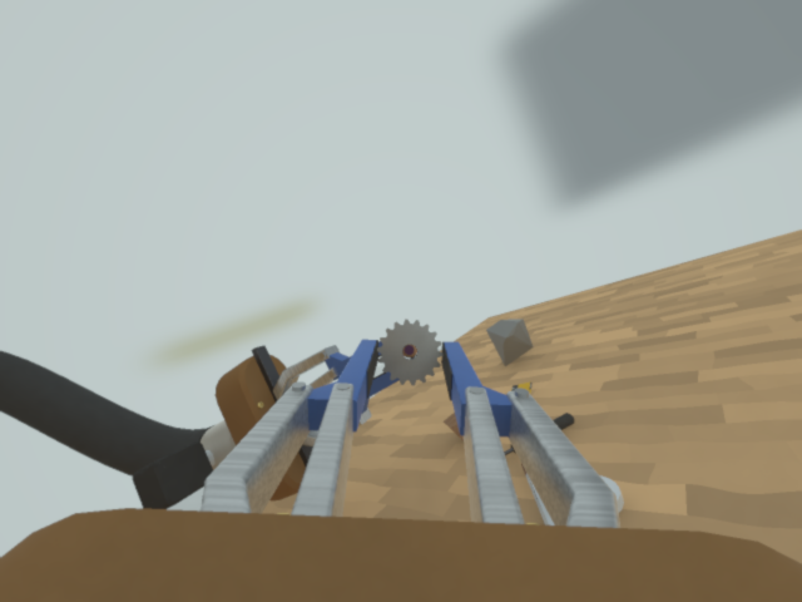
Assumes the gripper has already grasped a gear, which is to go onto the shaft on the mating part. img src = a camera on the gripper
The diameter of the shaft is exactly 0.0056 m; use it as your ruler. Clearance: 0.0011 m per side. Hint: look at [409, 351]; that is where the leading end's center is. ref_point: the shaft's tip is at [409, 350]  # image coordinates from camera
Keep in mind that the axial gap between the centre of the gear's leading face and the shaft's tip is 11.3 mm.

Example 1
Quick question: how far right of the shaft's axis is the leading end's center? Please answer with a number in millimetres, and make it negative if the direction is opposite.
+0.4
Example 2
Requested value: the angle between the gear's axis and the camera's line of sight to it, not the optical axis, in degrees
0.7
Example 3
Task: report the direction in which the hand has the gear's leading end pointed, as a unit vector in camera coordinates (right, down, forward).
[0.03, 0.14, 0.99]
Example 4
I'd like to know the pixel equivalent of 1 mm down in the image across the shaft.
1.8
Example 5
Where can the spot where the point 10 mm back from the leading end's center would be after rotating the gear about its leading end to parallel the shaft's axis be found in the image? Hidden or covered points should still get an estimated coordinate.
[409, 351]
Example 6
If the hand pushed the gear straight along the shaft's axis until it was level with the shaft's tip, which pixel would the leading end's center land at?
[409, 351]
